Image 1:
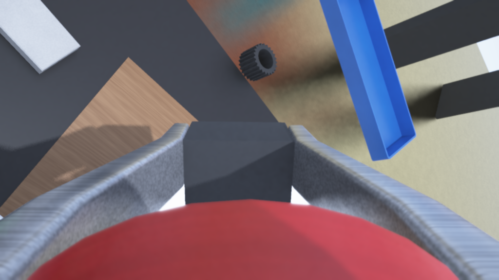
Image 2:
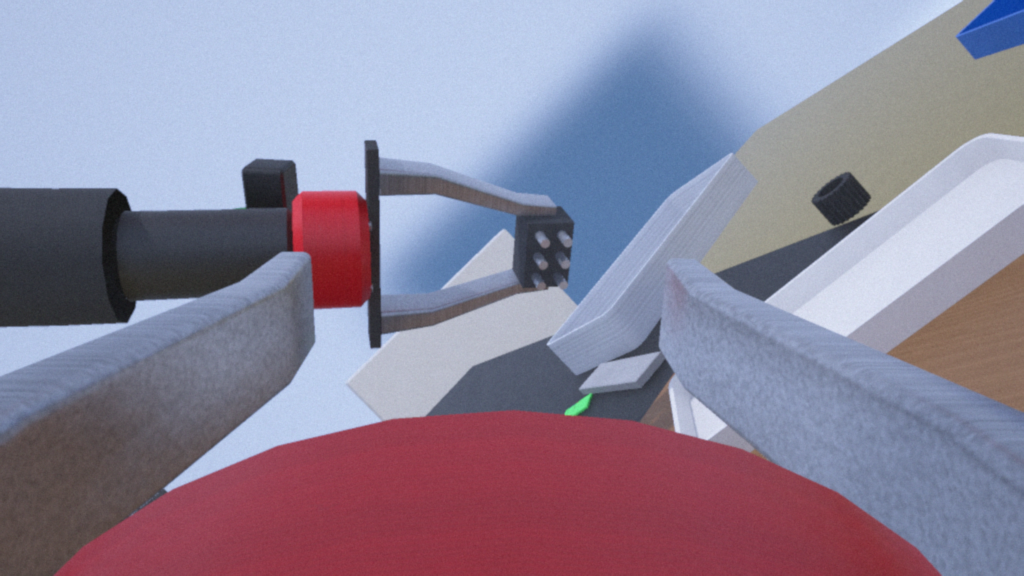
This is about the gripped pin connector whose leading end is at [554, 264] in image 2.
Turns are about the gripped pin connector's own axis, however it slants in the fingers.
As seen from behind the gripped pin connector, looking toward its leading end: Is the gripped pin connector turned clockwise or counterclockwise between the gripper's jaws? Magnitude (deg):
0°
